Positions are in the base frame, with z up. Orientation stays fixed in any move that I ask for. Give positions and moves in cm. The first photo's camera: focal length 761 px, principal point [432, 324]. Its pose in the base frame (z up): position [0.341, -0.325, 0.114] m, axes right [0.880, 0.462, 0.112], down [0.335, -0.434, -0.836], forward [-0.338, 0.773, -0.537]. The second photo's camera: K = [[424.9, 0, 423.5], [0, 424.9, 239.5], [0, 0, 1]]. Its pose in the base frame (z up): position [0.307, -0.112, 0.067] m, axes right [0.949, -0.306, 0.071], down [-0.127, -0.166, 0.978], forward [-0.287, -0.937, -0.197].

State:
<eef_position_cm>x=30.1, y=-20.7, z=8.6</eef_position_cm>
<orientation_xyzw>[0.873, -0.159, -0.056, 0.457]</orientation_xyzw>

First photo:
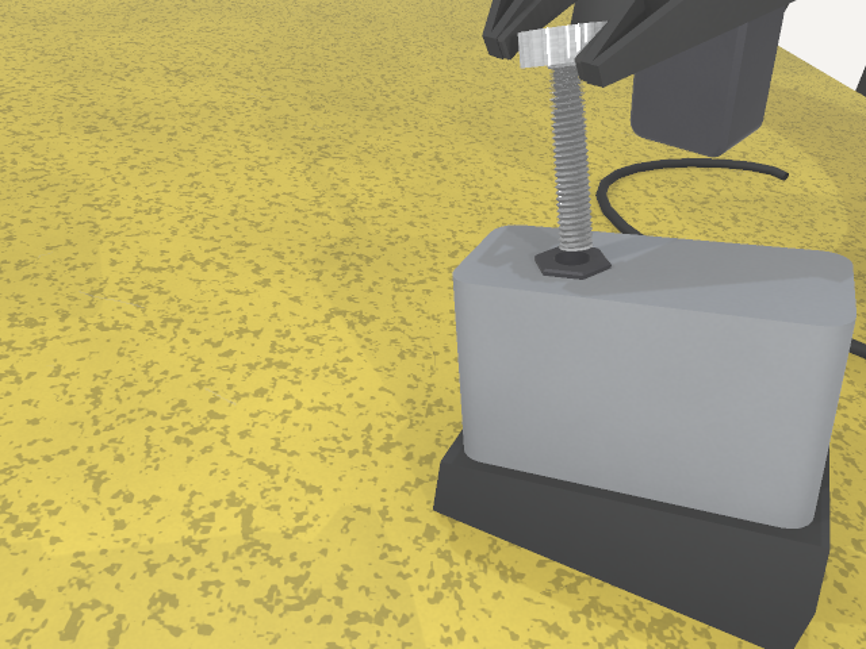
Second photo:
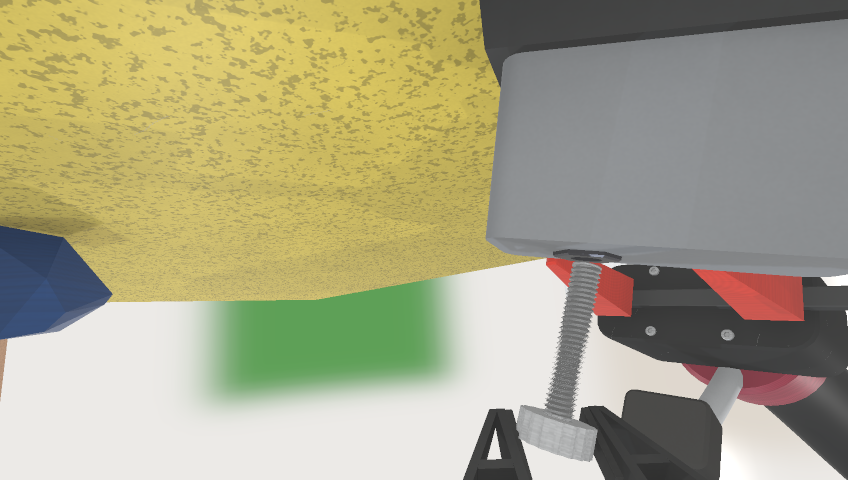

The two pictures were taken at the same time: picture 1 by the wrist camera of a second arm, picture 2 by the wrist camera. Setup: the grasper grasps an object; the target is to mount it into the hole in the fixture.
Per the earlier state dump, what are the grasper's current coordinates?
x=30.1, y=-20.7, z=8.6
